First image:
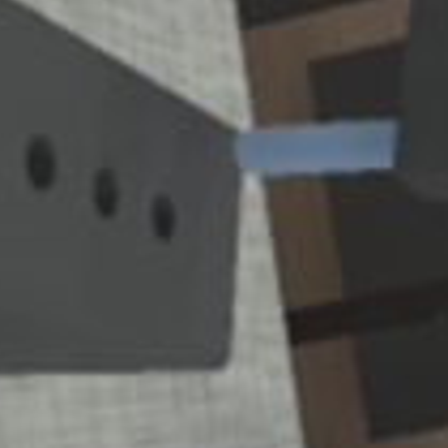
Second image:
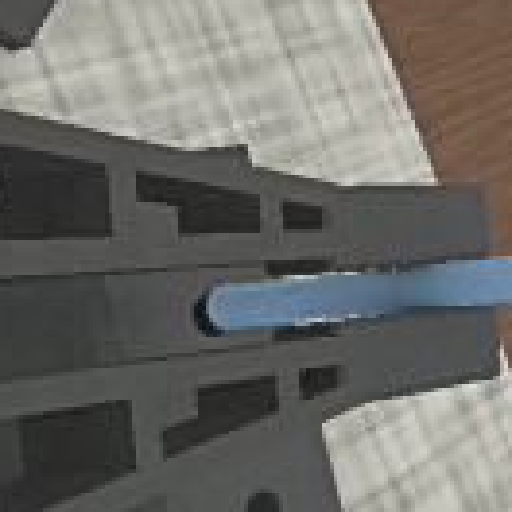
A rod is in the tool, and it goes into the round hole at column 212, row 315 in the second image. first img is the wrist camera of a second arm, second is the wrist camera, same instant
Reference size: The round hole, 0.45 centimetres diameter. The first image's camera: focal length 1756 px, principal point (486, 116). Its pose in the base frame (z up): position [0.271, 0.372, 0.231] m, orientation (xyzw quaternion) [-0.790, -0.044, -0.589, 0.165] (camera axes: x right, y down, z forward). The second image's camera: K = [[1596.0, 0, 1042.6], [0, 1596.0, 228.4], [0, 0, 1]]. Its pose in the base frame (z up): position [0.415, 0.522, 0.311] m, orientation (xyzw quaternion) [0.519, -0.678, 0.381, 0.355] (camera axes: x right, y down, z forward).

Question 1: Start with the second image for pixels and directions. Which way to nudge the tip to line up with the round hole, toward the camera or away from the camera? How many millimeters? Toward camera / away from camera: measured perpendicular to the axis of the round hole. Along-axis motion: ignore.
5.7 mm away
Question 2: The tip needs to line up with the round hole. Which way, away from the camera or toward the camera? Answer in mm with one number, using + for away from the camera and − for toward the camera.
5.7
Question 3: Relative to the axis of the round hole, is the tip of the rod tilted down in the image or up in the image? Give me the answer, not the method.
up
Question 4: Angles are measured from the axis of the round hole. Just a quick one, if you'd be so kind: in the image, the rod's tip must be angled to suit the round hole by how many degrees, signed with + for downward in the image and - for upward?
+5°
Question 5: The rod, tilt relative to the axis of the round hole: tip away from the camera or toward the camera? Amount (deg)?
1 degree toward
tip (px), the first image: (241, 152)
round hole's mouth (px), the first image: (165, 216)
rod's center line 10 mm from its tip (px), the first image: (339, 146)
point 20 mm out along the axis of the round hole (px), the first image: (371, 206)
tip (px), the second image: (218, 308)
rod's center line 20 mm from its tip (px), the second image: (391, 290)
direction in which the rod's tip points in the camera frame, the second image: [-0.95, 0.09, 0.29]
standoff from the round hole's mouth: 6.8 mm
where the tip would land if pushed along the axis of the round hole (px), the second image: (164, 319)
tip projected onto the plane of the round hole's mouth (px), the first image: (173, 156)
